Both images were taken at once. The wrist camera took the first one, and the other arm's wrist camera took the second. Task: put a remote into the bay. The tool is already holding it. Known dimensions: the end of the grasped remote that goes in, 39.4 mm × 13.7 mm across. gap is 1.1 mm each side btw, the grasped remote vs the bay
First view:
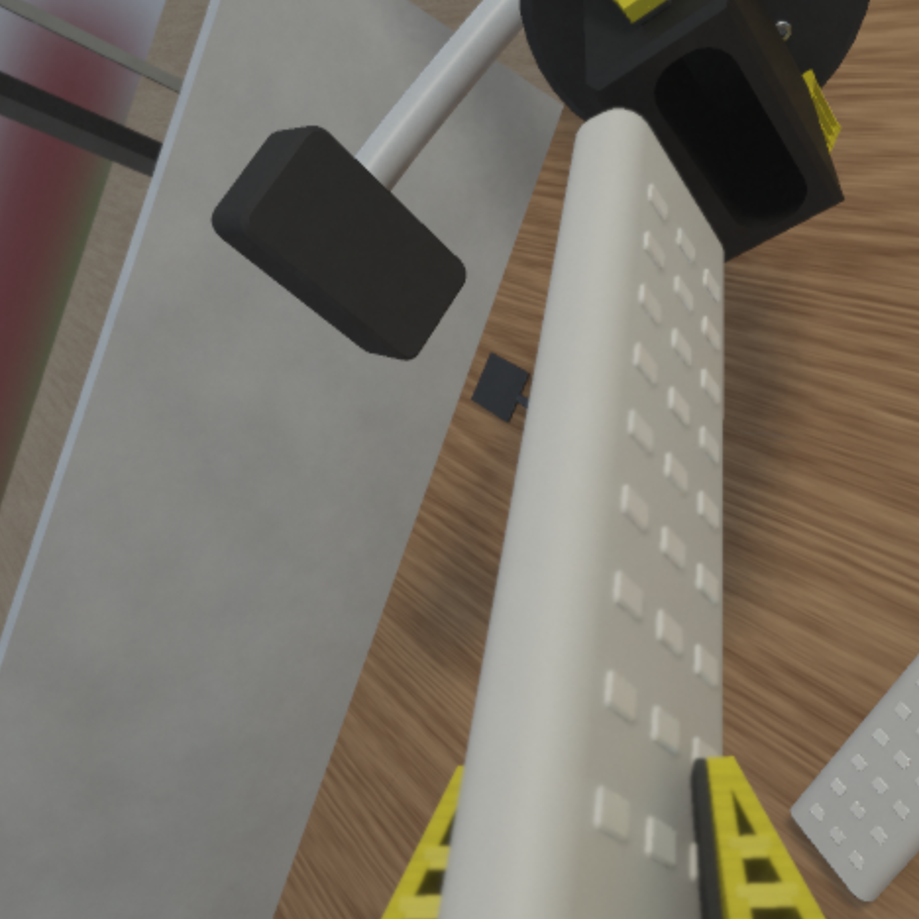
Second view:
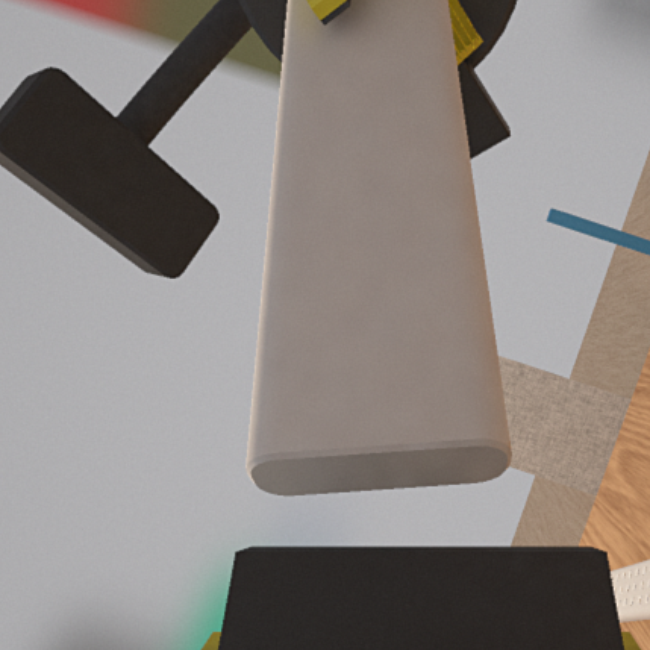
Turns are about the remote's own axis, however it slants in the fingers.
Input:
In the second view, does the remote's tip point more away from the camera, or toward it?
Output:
toward
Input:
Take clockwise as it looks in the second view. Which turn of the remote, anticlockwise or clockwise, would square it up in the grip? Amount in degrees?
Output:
31° anticlockwise
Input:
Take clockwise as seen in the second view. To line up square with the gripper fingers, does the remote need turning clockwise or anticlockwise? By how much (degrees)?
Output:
31° anticlockwise
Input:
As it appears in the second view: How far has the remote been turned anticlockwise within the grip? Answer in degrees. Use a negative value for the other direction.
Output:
-31
